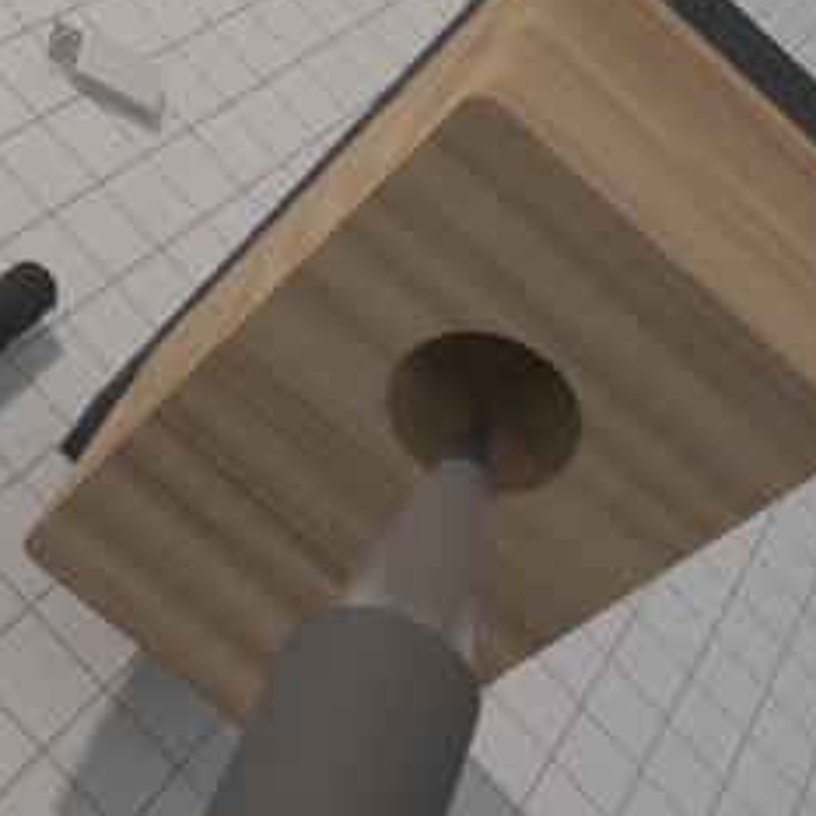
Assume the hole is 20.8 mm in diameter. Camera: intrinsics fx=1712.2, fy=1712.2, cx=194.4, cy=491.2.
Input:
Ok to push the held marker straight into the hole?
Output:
Yes. It's lined up and straight, so slide it straight in.
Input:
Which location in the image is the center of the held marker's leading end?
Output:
(484, 422)
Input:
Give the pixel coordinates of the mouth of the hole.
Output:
(481, 418)
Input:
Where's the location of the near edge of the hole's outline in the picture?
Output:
(511, 343)
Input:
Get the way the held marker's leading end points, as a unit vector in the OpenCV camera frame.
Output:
[0.35, -0.60, 0.72]
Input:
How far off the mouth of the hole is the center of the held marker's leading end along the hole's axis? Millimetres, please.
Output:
1.7 mm
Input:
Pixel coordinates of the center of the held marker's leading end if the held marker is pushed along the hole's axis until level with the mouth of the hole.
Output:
(487, 413)
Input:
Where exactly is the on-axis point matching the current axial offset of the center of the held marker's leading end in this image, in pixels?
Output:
(477, 427)
